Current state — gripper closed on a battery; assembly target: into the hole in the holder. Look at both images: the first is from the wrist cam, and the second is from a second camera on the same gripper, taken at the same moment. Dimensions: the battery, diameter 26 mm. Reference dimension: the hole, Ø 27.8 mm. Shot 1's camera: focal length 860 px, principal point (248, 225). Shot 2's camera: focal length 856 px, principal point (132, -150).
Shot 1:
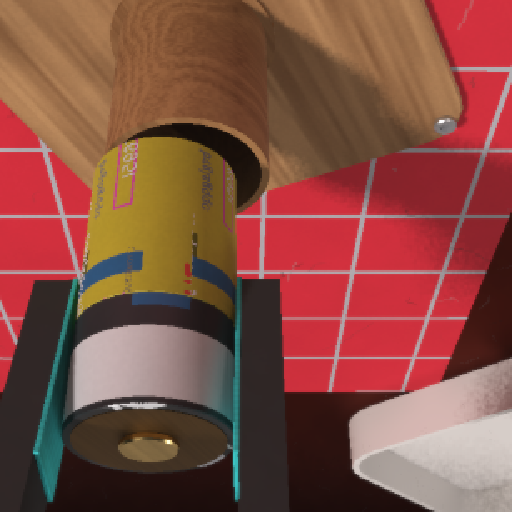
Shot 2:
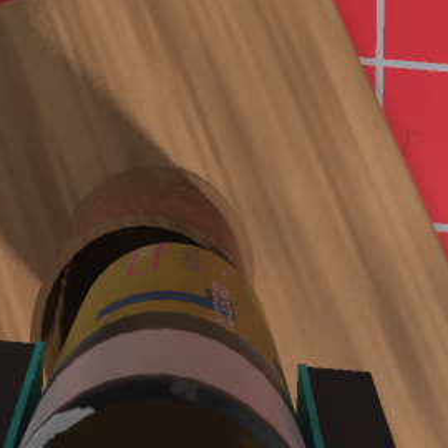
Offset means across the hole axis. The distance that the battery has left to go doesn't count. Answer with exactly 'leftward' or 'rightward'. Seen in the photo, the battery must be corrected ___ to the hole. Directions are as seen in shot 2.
leftward
